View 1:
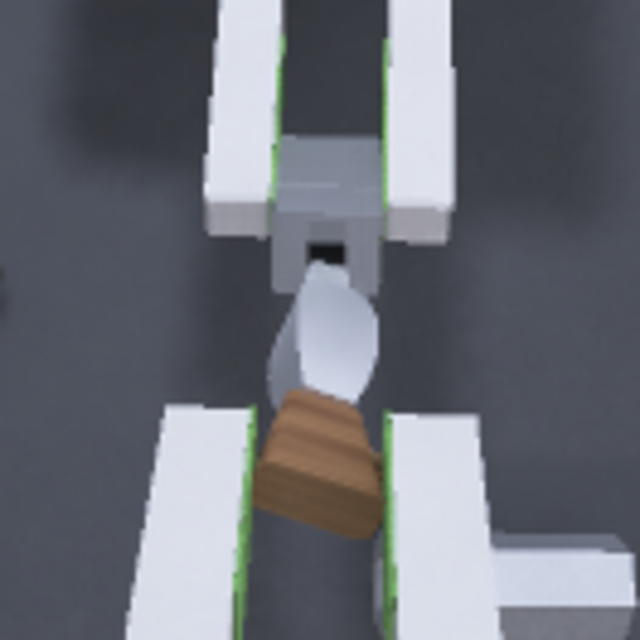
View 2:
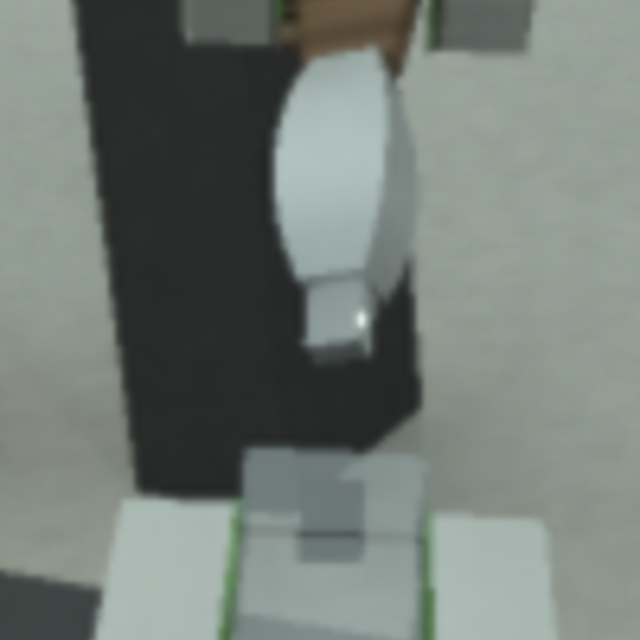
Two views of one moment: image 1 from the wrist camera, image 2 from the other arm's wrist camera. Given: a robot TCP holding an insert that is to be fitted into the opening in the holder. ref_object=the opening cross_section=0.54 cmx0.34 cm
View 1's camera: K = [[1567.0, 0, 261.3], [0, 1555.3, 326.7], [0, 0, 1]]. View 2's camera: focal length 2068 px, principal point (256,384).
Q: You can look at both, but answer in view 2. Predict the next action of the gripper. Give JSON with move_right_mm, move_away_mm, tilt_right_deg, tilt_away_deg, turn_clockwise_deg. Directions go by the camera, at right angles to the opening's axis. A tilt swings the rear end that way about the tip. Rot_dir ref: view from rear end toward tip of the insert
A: {"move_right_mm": 0.2, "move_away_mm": 3.4, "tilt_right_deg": 0, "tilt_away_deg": 0, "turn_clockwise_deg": -20}
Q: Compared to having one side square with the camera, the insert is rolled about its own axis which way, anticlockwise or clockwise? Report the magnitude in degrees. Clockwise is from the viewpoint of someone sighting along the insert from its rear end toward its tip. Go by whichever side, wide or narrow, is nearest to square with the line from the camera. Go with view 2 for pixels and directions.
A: Unclear from this view: somewhere between 37° clockwise and 13° anticlockwise. A closer look or another angle would help.
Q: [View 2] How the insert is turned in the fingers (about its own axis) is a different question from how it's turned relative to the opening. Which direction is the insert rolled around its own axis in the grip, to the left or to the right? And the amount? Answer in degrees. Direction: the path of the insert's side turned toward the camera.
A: Can't tell exactly from this view: probably between 26° left and 9° right. A closer look or another angle would help.
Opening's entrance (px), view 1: (326,254)
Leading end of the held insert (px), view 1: (327,275)
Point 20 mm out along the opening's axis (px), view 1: (323,333)
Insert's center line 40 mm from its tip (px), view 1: (317,465)
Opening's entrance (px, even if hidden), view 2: (333,487)
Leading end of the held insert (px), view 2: (338,351)
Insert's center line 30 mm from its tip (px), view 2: (353,75)
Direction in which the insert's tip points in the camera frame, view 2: [-0.07, 0.86, -0.50]
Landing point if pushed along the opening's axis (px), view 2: (332,468)
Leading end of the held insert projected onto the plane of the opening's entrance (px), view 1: (328,232)
